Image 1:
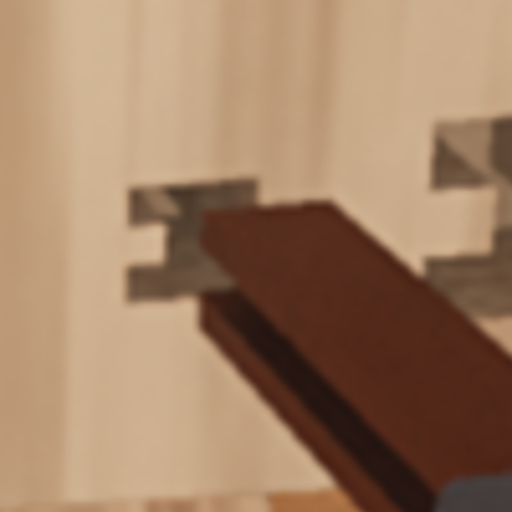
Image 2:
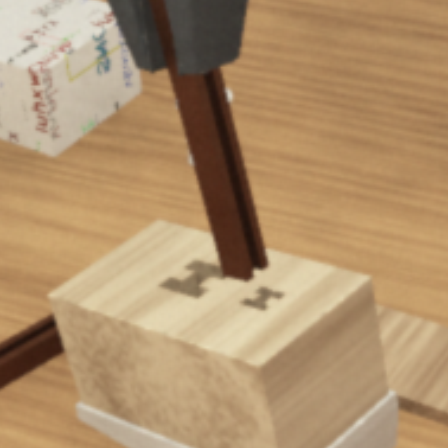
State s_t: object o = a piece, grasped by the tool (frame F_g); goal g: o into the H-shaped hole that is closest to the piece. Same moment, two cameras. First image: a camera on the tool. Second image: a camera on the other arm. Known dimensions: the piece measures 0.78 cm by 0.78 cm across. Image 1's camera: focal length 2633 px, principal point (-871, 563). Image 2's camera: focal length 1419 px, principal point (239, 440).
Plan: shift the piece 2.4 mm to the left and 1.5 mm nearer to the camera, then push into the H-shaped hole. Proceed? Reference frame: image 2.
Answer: No. That move goes the wrong way. Swing the piece's rear end 2° to the right and 3° nearer to the camera, pivoting on its tip. Move the piece 2.4 mm to the right and 1.5 mm nearer to the camera. Then push it straight in.
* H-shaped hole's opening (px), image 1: (191, 242)
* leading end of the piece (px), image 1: (261, 261)
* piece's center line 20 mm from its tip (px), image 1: (375, 374)
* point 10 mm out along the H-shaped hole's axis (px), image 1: (228, 292)
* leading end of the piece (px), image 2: (246, 272)
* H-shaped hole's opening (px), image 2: (262, 298)
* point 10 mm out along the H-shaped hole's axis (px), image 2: (254, 261)
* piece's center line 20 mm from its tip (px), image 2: (226, 193)
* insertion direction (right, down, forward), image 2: [0.19, 0.79, 0.59]
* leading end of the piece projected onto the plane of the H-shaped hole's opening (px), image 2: (252, 297)
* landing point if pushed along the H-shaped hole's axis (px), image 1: (234, 228)
